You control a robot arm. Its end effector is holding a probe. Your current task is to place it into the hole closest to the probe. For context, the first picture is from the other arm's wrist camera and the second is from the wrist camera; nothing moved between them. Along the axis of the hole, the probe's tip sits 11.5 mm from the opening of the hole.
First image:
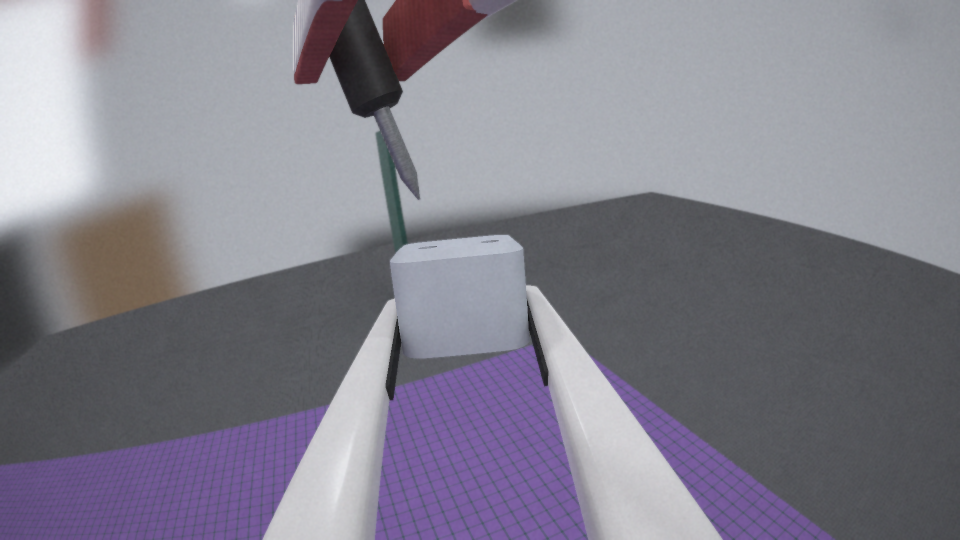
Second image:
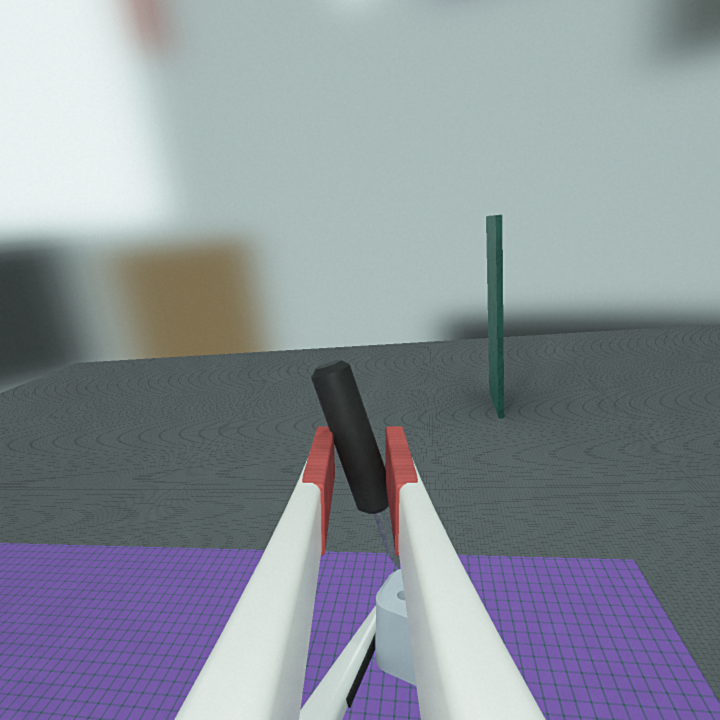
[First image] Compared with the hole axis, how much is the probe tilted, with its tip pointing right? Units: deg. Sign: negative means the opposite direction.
18

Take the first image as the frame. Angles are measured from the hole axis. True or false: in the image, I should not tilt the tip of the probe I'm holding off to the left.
False

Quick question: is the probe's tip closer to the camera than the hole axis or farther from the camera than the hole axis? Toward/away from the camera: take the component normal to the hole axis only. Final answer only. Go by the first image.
Closer

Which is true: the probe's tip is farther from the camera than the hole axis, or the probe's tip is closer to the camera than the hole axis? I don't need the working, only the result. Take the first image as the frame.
Closer

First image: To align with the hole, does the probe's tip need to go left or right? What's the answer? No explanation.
Right

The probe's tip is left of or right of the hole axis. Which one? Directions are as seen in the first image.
Left

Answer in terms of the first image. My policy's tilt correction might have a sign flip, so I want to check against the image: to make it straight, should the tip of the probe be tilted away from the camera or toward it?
The tip should be tilted toward the camera.

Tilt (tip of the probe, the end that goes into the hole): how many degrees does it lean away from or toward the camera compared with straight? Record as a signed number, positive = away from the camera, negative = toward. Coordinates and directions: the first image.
6°
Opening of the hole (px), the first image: (427, 247)
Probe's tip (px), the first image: (419, 199)
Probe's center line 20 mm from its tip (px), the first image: (384, 119)
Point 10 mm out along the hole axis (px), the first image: (423, 205)
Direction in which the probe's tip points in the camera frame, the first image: [0.37, 0.88, 0.31]
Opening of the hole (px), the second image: (403, 595)
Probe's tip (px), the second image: (399, 569)
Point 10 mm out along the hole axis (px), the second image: (404, 568)
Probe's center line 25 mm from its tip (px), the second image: (374, 498)
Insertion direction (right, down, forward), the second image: [0.00, 0.99, 0.17]
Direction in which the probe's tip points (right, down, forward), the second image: [0.32, 0.94, 0.14]
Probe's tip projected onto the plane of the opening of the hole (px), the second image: (398, 601)
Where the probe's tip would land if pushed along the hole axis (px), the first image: (424, 249)
